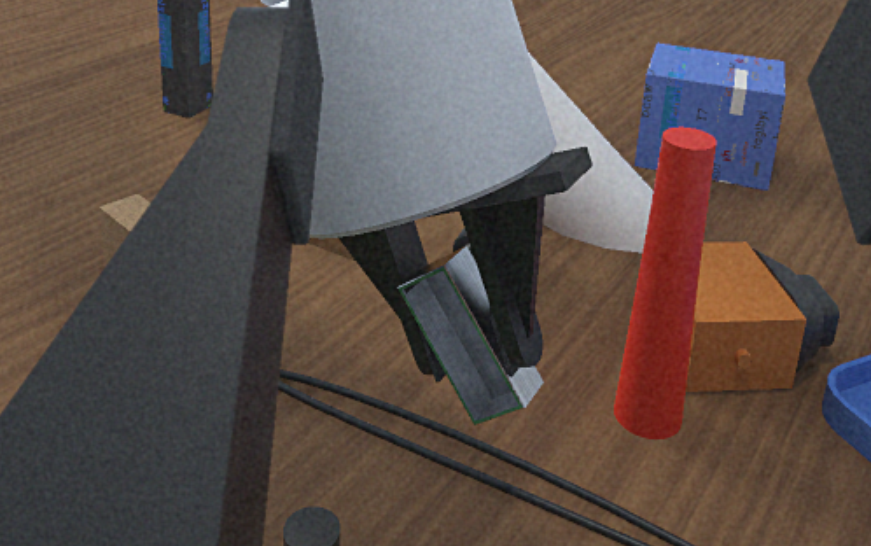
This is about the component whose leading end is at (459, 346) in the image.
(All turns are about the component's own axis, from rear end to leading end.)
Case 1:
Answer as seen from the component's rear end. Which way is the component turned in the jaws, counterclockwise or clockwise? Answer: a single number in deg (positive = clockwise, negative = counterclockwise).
14
